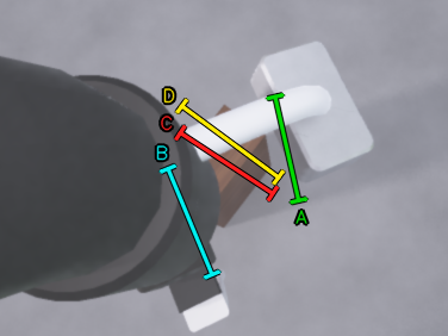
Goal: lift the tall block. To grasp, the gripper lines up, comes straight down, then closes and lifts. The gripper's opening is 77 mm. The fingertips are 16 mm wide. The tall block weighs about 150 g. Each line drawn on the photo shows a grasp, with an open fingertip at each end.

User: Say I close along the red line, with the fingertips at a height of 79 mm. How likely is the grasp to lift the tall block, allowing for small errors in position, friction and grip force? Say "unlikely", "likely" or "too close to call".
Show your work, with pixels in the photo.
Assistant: Open fingertips: [180, 132] and [272, 193]
Way in: clear.
The fingers overlap it by 38 mm from their tips.
Width at the pads: 33 mm
Once gripped, the pads press on it head-on.
Weight: about 150 g
Center of mass: [224, 174], 6 mm horizontally from the middle of where it's gripped
The pads can hold that.
Answer: likely
